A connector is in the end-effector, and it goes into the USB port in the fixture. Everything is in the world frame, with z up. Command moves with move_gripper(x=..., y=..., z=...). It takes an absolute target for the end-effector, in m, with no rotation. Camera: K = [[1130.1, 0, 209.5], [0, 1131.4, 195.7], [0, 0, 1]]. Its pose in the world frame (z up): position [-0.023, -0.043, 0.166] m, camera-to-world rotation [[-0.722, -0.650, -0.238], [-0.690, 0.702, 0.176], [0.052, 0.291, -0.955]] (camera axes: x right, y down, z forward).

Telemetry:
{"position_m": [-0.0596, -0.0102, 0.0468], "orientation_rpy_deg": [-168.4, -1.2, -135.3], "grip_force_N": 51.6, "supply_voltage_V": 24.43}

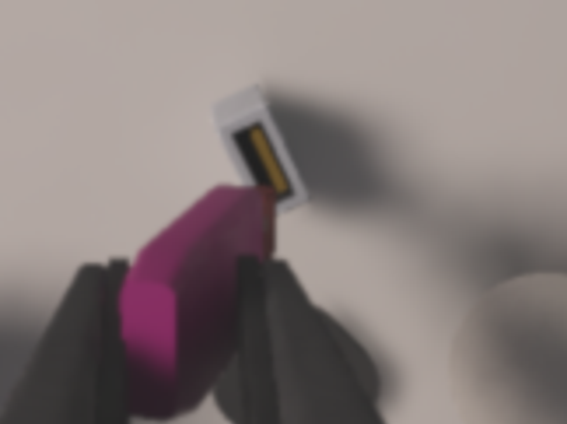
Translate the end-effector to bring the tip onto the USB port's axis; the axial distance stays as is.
move_gripper(x=-0.0561, y=-0.0158, z=0.0468)
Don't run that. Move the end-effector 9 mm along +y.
move_gripper(x=-0.0596, y=-0.0012, z=0.0468)
